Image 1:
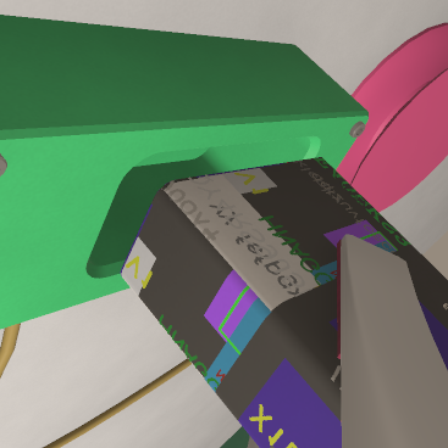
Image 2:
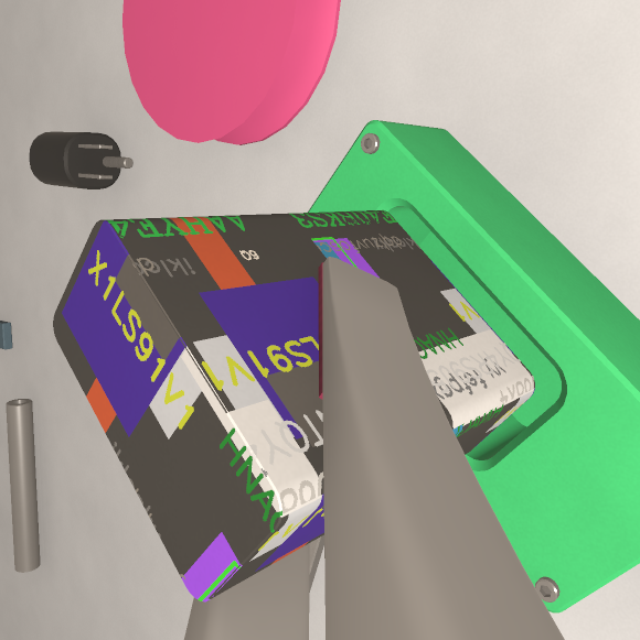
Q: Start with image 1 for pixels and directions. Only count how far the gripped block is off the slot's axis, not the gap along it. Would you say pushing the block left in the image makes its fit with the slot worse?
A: No

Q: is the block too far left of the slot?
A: no

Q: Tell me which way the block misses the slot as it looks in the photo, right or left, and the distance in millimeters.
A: Right, 1.1 millimeters

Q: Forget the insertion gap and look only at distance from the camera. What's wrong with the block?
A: Too far from the camera.

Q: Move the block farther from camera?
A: No
